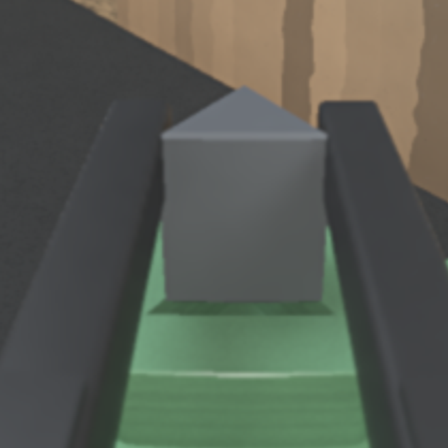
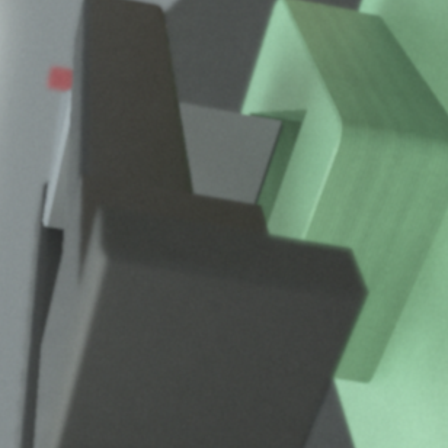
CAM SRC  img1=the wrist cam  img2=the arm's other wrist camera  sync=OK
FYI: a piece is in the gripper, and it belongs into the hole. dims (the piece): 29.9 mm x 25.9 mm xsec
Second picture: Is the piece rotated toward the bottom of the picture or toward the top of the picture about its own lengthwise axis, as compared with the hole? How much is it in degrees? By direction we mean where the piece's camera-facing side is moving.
0.0 degrees
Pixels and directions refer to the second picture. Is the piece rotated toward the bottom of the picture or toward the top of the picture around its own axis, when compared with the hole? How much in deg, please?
0.0 degrees
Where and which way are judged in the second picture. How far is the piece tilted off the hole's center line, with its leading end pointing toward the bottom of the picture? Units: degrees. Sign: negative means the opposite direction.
-0.1
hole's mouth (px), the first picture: [241, 284]
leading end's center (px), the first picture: [243, 279]
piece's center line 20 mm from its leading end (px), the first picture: [244, 193]
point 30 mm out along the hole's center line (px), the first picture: [242, 154]
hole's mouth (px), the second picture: [266, 167]
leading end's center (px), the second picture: [254, 169]
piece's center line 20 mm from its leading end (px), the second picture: [147, 150]
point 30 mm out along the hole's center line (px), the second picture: [106, 139]
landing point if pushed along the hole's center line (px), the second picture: [268, 171]
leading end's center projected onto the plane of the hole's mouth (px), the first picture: [243, 289]
